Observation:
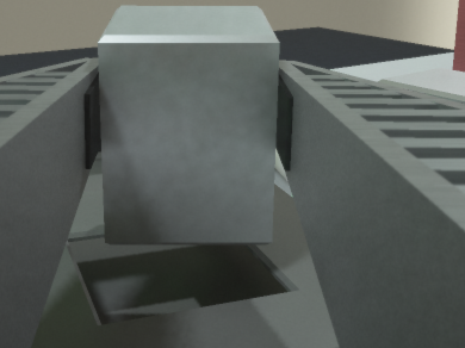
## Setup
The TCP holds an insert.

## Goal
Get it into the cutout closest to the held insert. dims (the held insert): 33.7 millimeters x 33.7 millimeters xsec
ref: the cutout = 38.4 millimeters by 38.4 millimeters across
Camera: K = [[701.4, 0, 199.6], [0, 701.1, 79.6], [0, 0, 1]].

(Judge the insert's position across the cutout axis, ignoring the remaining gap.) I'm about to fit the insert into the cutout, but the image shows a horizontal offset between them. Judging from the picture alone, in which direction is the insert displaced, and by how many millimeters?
Right, 4 mm.
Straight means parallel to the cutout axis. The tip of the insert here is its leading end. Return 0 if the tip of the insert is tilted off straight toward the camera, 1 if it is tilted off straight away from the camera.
1
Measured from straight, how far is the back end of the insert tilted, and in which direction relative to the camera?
4°, toward the camera
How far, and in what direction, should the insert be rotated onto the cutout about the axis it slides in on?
19 degrees counterclockwise
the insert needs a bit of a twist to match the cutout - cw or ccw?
ccw
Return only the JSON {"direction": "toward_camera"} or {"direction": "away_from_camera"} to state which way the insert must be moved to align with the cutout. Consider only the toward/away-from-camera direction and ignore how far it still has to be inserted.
{"direction": "toward_camera"}
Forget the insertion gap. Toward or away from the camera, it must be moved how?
Toward the camera
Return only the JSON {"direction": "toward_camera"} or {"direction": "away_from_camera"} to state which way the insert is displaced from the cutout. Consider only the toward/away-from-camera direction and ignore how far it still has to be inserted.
{"direction": "away_from_camera"}
